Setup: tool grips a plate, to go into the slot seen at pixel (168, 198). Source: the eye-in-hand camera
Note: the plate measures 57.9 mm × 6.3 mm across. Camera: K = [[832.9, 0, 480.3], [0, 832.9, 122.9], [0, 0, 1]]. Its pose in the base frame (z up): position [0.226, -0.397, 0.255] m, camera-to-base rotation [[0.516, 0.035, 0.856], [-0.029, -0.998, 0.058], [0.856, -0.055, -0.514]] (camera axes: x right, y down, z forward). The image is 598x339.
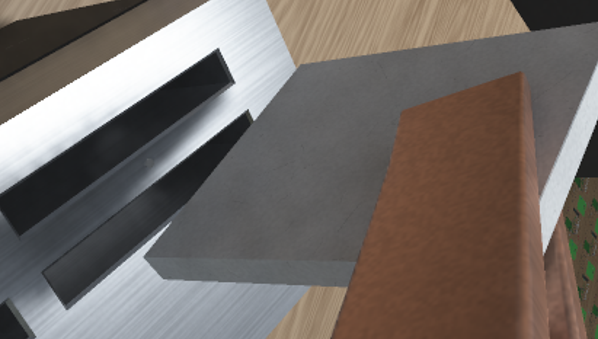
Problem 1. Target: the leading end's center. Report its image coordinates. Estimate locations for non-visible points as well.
(238, 160)
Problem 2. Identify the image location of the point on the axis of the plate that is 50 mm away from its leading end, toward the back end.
(437, 148)
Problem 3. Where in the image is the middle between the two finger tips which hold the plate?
(476, 124)
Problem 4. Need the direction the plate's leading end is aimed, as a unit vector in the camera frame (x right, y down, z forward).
[-0.85, 0.07, 0.52]
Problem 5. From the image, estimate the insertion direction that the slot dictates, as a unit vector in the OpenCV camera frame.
[-0.86, 0.05, 0.51]
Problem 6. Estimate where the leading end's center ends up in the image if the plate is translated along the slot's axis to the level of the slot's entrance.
(179, 163)
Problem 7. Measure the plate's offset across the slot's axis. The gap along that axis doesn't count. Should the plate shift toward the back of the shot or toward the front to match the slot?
Toward the front
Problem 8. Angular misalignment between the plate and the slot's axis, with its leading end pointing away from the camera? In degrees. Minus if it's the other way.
0.2
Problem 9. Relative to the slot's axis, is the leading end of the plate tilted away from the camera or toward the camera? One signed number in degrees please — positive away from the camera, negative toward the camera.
0.2
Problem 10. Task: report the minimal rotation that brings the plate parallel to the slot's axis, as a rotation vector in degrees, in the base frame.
[1, 0, 0]
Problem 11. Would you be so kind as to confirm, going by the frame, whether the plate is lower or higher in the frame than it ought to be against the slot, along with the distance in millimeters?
Higher, 7 mm
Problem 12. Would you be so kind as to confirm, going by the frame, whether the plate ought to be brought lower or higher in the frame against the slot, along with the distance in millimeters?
Lower, 7 mm
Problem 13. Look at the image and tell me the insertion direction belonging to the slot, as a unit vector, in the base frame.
[0.00, 0.00, -1.00]
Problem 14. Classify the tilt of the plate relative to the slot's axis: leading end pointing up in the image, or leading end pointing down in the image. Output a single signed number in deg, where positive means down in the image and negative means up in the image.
0.8
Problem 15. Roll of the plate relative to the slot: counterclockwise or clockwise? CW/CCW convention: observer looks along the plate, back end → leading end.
counterclockwise
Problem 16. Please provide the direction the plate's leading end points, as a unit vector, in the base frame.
[0.00, -0.01, -1.00]
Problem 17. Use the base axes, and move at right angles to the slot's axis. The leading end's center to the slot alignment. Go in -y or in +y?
-y
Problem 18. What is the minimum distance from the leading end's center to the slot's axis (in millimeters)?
8 mm
